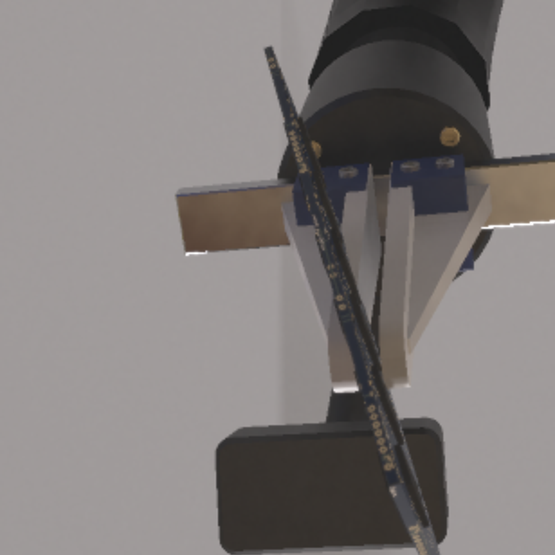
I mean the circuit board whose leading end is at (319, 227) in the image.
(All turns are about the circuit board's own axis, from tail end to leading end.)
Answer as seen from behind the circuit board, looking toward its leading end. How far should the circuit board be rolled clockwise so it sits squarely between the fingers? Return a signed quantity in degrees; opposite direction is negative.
-13
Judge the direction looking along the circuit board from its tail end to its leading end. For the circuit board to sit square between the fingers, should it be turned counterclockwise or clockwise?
counterclockwise
